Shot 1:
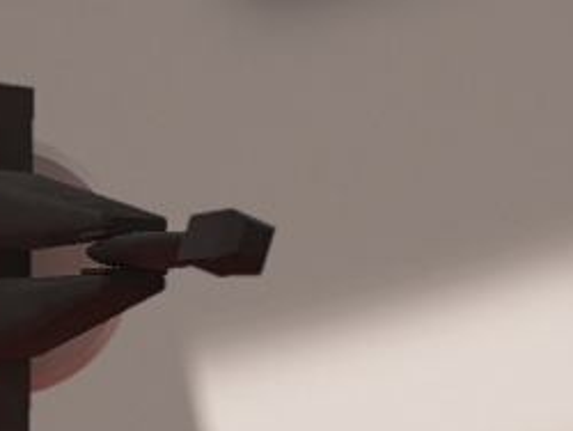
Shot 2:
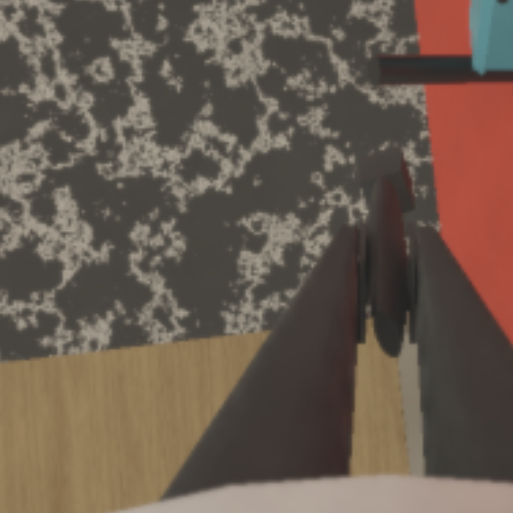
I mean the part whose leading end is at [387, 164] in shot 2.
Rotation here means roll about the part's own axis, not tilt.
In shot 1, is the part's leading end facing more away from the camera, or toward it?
Toward
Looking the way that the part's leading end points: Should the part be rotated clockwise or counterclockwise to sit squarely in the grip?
Clockwise
